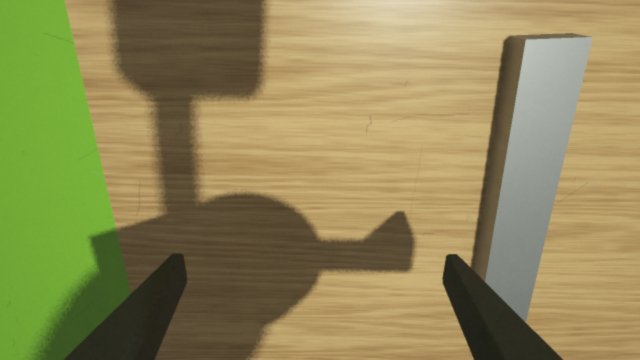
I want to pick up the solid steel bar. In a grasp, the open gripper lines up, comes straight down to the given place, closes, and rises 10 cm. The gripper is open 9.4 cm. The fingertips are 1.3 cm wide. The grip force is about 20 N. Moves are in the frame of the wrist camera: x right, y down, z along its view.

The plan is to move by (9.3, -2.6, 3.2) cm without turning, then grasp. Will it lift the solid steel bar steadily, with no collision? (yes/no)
yes

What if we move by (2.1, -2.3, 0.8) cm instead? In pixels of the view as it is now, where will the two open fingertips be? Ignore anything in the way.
(246, 202) and (491, 203)

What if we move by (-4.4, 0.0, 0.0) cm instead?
(63, 266) and (322, 267)
